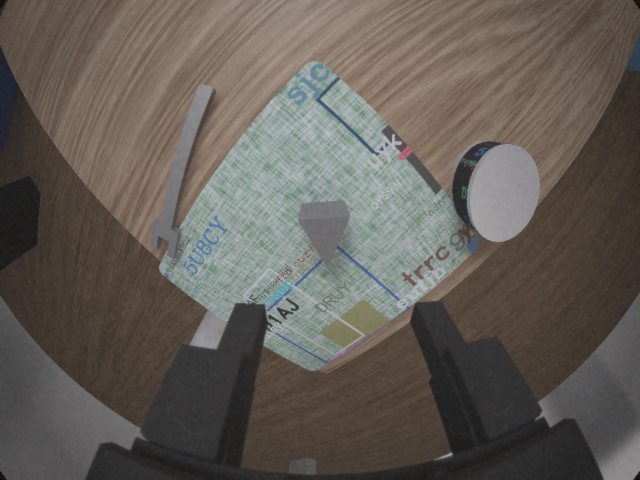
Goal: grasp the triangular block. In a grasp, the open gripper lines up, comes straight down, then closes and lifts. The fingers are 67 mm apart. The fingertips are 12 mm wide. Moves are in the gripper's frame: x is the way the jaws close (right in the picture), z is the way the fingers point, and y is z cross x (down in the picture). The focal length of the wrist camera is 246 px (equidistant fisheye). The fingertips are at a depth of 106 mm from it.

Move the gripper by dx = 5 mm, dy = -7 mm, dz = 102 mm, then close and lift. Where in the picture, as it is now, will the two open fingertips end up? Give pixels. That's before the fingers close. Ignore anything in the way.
(295, 220) and (378, 220)

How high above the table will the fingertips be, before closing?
11 mm

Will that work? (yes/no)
yes
